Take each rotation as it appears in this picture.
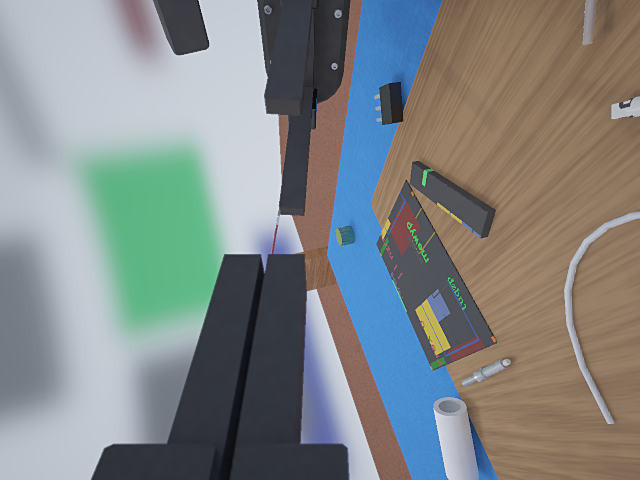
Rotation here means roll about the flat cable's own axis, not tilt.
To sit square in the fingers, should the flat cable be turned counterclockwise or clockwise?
Counterclockwise
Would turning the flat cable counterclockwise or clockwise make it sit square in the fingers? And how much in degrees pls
Counterclockwise, 14.4°
